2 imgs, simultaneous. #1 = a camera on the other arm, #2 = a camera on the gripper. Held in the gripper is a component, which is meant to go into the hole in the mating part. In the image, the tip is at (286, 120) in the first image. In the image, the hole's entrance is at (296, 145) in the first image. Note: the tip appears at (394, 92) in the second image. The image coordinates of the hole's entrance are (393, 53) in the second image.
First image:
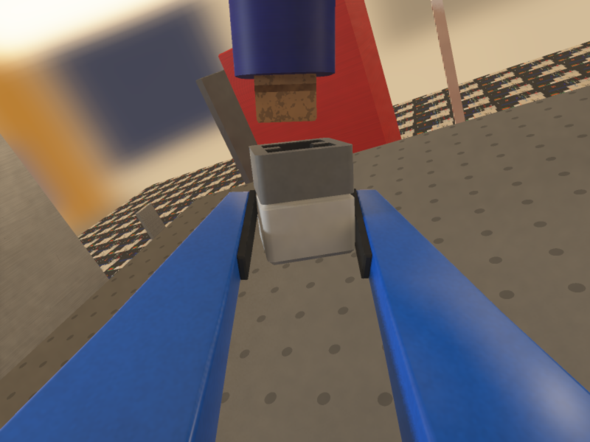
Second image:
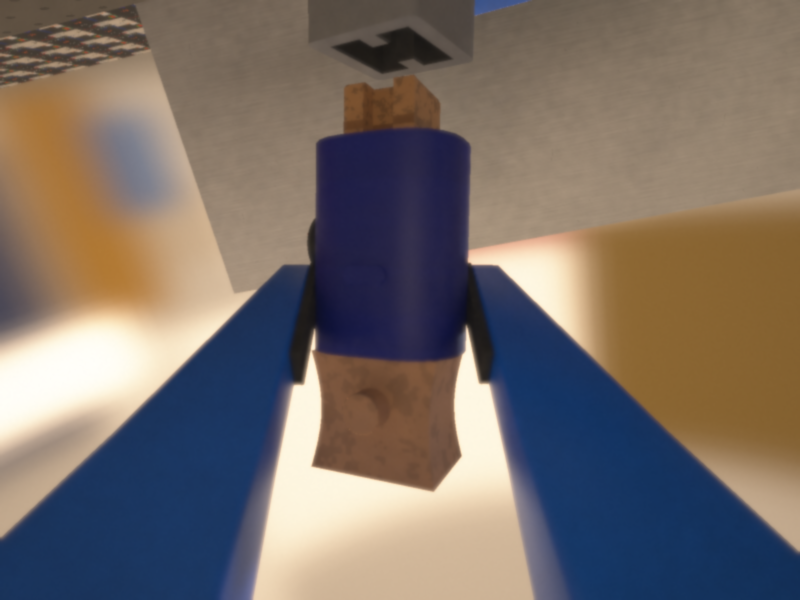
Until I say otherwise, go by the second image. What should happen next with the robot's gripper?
Swing the component's rear end 3 degrees away from the camera, pivoting on its tip. Roll it 9 degrees counterclockwise, as seen from its rear end. Move the component 2 mm toward the camera. Then push it straight in.

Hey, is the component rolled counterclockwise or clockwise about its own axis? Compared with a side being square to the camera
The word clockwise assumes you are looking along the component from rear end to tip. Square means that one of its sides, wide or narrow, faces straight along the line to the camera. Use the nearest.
counterclockwise

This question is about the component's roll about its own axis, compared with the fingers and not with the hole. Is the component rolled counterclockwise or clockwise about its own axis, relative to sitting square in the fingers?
counterclockwise
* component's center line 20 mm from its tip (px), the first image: (282, 16)
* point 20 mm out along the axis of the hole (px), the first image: (288, 47)
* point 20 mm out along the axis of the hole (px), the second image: (392, 179)
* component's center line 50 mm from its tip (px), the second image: (390, 388)
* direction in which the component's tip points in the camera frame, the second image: [0.02, -1.00, -0.06]
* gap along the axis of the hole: 6 mm
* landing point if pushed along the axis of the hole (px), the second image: (394, 57)
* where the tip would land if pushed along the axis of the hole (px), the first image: (289, 145)
